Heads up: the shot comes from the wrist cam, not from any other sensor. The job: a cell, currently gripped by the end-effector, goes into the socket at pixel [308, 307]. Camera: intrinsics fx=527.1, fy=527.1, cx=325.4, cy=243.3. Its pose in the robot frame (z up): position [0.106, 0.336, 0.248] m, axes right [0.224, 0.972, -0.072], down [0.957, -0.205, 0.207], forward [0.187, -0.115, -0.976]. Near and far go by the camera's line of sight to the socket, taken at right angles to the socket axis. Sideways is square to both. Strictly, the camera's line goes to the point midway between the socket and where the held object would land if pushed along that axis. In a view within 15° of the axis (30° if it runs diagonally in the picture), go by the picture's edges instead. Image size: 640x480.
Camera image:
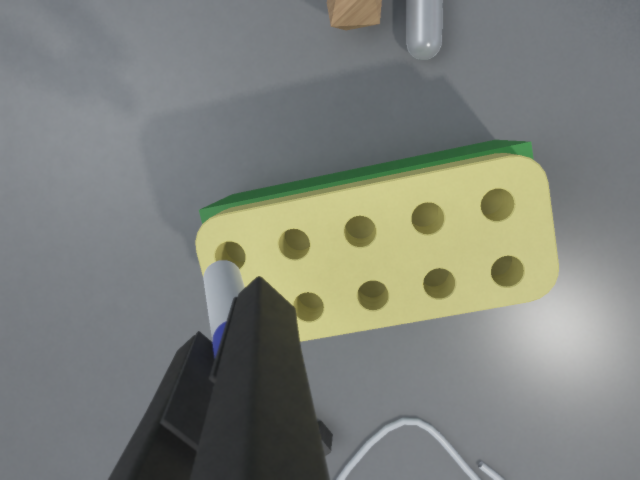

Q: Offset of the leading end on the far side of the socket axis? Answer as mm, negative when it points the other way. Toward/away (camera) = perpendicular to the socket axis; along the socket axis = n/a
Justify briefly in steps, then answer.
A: Leading end at (222, 276), socket at (308, 307)
Gap along the axis ≈ 34.1 mm
Pushed straight in, it lands at (248, 250)
Its miss has a component of 18.9 px closer to the camera
Scale that way ≈ 2.72 px/mm
Offset = 18.9 / 2.72 = 6.9 mm
So: -6.9
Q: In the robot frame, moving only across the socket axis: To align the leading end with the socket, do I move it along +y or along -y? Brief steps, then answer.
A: Move right ≈ 28.3 mm, along [0.68, 0.73, 0.00]
Move farther from the camera ≈ 7.0 mm, along [0.73, -0.68, 0.00]
y: 28.3 × 0.73 + 7.0 × -0.68 = 15.9 mm
So: +y
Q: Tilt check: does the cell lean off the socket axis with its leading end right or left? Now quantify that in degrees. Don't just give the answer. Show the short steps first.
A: Leading end at (222, 276)
10 mm back along its center line: (225, 291)
If it were straight, that would be at (212, 286)
The difference has a component of 13.7 px right
At about 3.75 px/mm, that's 13.7 / 3.75 = 3.7 mm
Its rear end leans asin(3.7 / 10) = 22° that way, so its leading end points left
So: 22° left
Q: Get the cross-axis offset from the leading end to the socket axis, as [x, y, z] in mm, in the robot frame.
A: [24.4, 15.9, 0.0]
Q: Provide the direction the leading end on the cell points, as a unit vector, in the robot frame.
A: [-0.22, -0.29, -0.93]
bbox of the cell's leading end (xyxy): [204, 260, 239, 292]
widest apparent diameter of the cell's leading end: 36 px
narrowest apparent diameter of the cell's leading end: 32 px
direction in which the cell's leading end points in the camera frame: [-0.27, -0.35, 0.90]
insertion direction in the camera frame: [0.07, -0.21, 0.98]
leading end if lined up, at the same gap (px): (296, 345)
